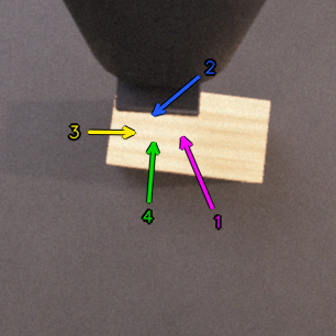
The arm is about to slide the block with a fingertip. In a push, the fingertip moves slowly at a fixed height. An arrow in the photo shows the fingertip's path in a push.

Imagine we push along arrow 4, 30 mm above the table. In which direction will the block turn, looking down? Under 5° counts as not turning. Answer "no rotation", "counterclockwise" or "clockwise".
clockwise
